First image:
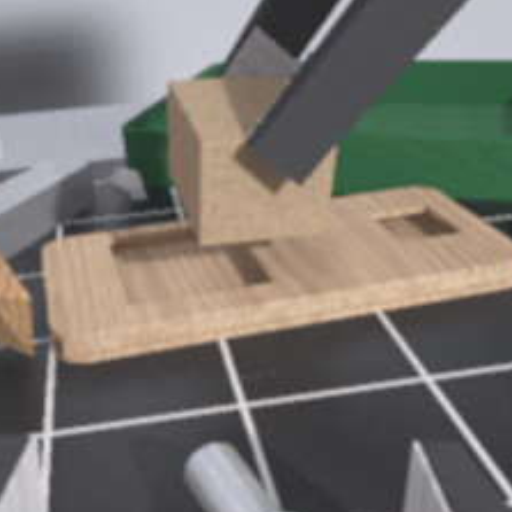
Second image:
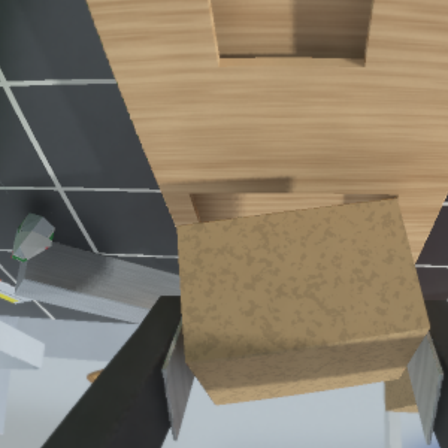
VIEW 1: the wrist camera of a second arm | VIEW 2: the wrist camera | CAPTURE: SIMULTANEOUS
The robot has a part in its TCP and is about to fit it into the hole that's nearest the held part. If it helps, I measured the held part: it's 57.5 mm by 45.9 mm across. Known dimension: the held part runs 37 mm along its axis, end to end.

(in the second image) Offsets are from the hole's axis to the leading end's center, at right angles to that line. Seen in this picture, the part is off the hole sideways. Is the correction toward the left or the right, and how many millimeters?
Toward the right, 1 mm
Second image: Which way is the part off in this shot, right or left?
It's off to the left.
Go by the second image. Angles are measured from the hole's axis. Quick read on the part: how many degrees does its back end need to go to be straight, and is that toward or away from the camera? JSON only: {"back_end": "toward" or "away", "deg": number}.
{"back_end": "away", "deg": 4}
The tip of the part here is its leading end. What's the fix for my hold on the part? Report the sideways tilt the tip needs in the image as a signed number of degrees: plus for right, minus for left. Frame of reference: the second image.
9°
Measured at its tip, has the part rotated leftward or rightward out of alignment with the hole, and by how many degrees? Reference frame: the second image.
Leftward, 9°
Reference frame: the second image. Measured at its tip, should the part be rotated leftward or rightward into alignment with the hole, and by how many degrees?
Rightward, 9°
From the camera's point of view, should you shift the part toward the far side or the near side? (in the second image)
The far side
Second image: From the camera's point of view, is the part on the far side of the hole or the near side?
The near side
